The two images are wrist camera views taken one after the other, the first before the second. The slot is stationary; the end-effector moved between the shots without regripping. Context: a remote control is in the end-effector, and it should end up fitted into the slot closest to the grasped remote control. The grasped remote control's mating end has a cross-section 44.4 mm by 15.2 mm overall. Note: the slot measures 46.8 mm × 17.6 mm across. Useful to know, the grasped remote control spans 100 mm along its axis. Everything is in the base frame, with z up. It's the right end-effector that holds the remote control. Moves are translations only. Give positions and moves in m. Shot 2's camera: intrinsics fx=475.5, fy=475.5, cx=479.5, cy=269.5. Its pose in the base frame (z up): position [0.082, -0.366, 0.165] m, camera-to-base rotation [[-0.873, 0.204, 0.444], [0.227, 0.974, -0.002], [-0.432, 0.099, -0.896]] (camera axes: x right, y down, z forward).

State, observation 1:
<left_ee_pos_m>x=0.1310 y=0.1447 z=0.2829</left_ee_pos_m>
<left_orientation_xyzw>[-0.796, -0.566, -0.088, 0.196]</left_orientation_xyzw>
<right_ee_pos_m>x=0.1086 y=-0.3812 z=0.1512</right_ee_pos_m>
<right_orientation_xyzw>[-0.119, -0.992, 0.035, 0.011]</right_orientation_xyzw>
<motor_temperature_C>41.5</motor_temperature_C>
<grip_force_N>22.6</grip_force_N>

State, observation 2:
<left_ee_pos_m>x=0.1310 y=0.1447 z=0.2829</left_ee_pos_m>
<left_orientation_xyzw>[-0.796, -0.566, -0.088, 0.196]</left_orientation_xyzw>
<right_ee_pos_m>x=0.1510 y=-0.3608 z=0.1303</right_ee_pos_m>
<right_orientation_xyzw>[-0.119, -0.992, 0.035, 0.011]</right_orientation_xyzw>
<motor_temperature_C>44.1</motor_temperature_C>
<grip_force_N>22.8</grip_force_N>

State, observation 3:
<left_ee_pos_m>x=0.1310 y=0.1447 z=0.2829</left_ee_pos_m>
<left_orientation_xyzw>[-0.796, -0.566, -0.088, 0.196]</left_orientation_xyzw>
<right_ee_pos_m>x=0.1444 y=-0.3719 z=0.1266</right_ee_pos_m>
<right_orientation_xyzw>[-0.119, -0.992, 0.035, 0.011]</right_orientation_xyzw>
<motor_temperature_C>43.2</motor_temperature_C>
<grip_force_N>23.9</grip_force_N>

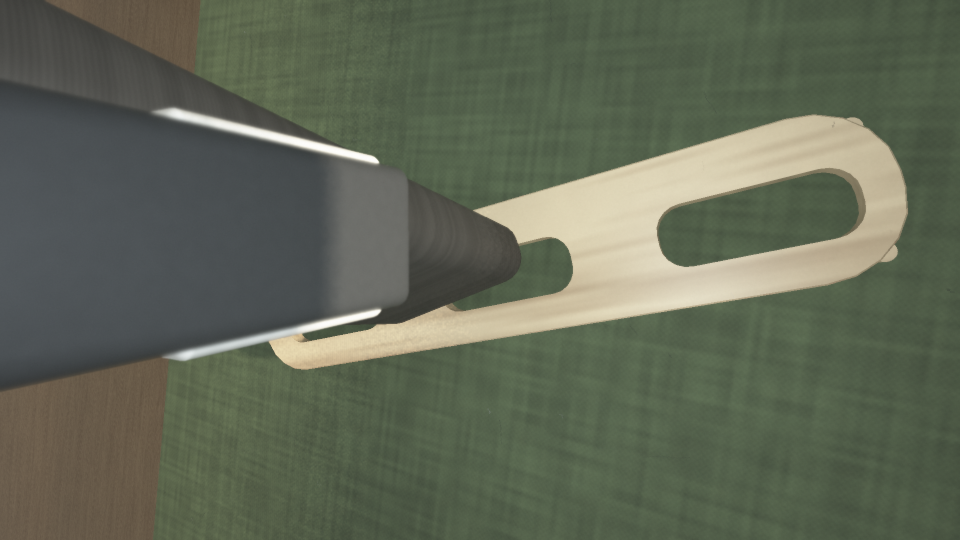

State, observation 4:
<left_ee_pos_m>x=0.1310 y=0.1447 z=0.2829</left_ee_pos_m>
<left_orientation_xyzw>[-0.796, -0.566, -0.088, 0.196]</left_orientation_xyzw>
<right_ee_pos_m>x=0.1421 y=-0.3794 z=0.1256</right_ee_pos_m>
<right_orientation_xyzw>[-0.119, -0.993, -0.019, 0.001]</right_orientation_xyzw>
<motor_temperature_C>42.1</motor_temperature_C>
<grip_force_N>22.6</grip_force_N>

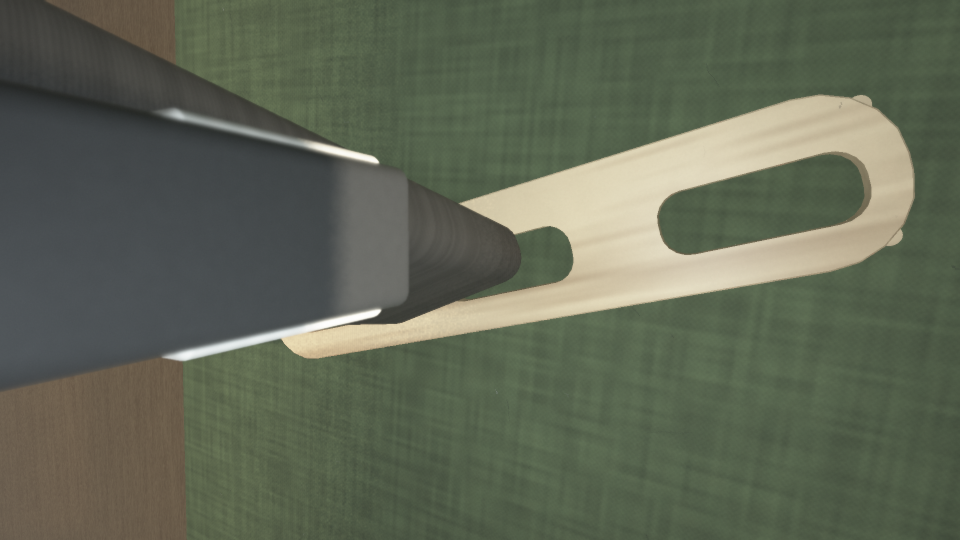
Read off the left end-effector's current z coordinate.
0.2829
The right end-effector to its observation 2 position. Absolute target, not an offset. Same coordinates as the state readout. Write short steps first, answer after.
Now at x=0.1421 y=-0.3794 z=0.1256
Move by x=0.0089 y=0.0186 z=0.0047
x: 0.1421 + 0.0089 = 0.1510
y: -0.3794 + 0.0186 = -0.3608
z: 0.1256 + 0.0047 = 0.1303
So: x=0.1510 y=-0.3608 z=0.1303
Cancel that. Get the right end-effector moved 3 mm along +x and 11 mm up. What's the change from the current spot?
x=0.0030 y=0.0000 z=0.0110
